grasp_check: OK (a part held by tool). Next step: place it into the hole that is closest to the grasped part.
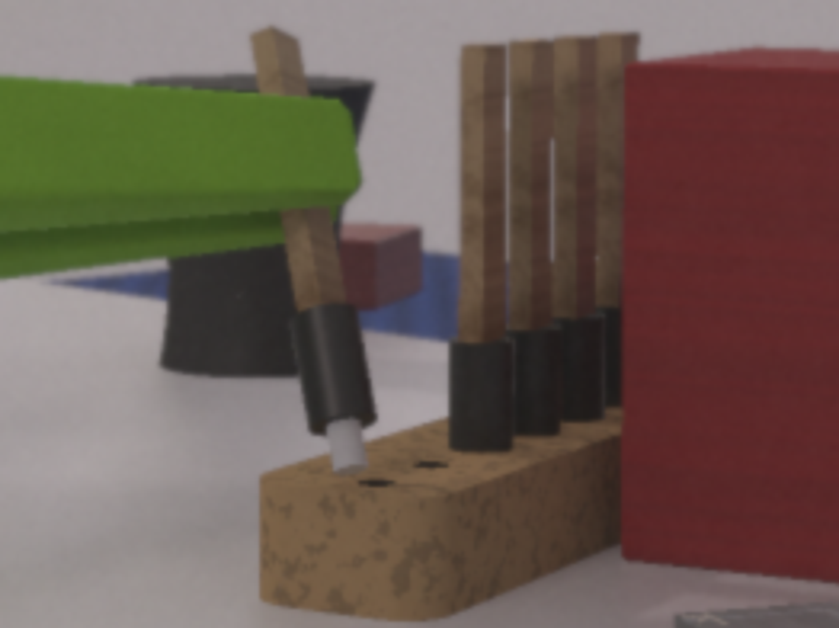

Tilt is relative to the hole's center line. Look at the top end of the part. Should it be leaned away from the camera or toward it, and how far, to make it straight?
Toward the camera, 27 degrees

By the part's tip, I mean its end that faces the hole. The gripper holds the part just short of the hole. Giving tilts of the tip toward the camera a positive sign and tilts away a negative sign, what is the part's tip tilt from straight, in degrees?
+27°

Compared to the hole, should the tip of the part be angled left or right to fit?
Left.

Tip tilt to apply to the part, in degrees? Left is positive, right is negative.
+10°

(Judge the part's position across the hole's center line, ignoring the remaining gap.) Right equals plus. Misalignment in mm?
-3.5 mm

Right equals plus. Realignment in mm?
3.5 mm
